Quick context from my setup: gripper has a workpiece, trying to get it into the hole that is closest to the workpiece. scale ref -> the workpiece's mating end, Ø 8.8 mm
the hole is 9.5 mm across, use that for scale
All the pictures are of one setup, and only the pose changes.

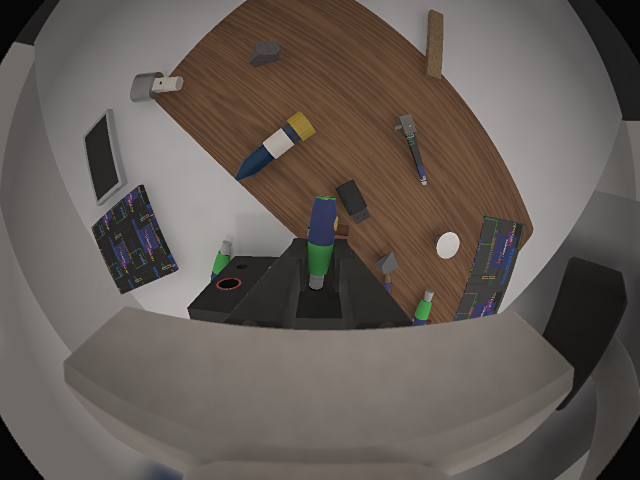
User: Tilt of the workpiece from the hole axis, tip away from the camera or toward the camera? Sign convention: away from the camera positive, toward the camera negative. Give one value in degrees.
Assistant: 5
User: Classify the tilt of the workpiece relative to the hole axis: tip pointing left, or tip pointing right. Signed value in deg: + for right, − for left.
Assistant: -5
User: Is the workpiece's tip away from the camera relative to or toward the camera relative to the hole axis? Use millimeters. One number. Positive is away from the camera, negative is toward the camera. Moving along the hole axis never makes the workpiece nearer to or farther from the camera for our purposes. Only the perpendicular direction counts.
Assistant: -0.3
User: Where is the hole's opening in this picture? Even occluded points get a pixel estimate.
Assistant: (315, 287)

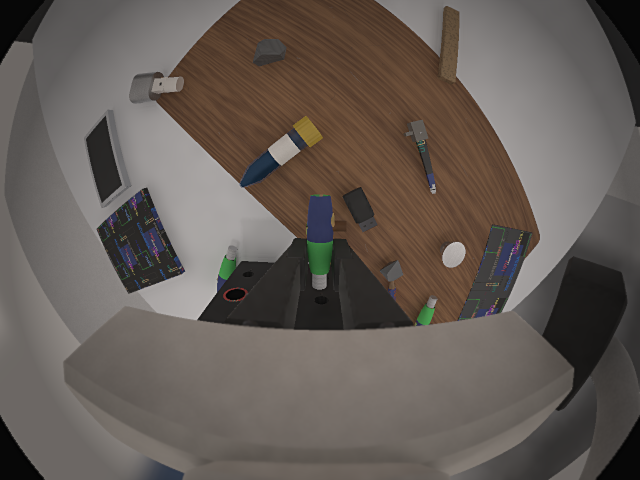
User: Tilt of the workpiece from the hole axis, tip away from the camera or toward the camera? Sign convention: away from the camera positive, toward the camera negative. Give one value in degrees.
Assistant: -3
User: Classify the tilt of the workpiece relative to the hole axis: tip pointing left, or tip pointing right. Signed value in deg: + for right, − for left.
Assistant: 0
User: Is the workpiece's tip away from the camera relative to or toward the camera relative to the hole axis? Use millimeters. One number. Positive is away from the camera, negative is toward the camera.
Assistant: -0.3
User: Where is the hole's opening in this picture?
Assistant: (321, 300)
